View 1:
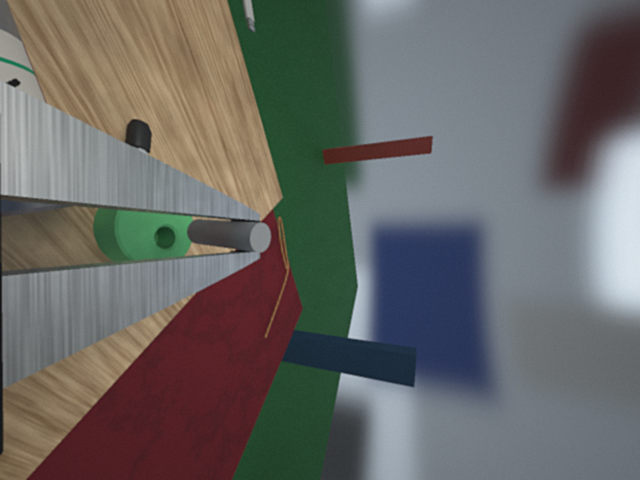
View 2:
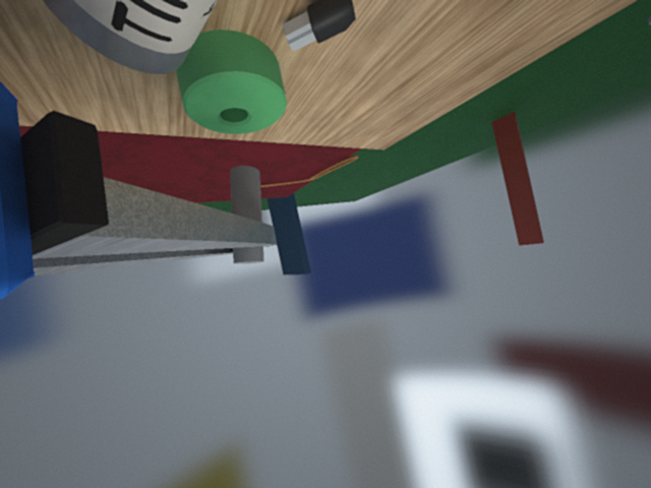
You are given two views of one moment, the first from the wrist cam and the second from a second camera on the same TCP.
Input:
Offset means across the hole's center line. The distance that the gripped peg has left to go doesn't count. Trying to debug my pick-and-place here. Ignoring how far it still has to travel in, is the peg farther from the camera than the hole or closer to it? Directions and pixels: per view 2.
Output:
Closer

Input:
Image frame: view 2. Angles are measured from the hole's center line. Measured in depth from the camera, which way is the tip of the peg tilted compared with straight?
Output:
Away from the camera

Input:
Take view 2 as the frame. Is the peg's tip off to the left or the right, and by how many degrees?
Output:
The right, 9°

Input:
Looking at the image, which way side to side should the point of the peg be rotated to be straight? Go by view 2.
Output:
Left

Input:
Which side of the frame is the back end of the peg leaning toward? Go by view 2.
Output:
Left
